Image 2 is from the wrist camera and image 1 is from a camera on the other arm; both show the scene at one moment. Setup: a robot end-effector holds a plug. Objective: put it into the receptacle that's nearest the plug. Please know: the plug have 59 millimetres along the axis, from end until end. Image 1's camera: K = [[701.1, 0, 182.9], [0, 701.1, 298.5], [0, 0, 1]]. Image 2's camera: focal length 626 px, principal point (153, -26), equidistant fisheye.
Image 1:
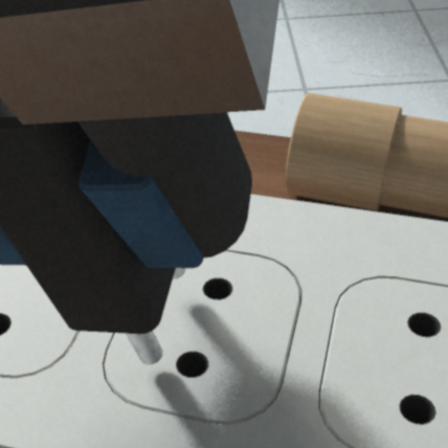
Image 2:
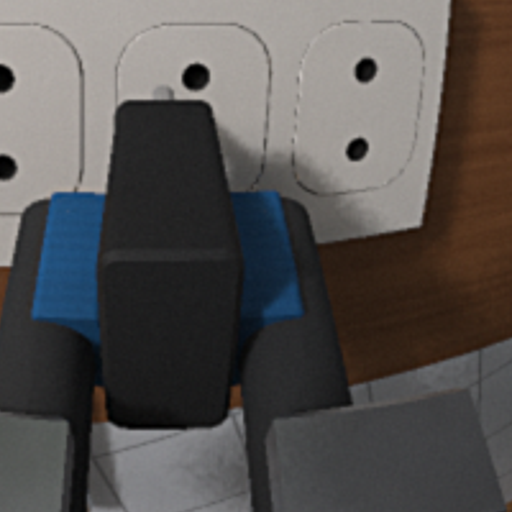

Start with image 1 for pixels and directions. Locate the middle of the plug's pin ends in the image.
(164, 312)
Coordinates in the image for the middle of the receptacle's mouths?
(205, 324)
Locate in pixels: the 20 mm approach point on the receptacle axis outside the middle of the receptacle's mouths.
(202, 249)
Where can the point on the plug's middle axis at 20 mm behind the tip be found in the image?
(131, 243)
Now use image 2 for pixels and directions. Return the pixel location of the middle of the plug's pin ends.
(162, 137)
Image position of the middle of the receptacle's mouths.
(194, 121)
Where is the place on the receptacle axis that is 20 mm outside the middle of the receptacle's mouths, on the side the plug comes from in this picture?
(220, 155)
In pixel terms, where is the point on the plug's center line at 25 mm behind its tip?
(164, 205)
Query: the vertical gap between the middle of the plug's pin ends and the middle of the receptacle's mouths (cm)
0.4
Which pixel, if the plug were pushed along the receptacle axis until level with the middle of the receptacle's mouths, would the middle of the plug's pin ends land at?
(159, 131)
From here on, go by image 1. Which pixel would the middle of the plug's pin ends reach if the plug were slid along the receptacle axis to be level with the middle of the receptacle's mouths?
(165, 325)
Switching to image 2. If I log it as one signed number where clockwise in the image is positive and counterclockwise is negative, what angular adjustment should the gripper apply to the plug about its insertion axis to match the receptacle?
2°
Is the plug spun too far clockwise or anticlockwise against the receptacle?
anticlockwise
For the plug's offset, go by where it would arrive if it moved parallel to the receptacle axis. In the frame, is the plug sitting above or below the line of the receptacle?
Below
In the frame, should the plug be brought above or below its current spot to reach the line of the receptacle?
Above
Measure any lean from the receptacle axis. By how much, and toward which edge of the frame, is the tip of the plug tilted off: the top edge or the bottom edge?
7° toward the top edge
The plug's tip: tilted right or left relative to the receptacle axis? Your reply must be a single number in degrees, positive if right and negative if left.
10
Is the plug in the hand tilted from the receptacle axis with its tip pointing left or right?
right
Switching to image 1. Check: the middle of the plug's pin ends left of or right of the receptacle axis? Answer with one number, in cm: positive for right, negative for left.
-0.8
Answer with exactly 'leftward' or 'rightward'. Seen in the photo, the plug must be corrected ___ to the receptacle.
rightward
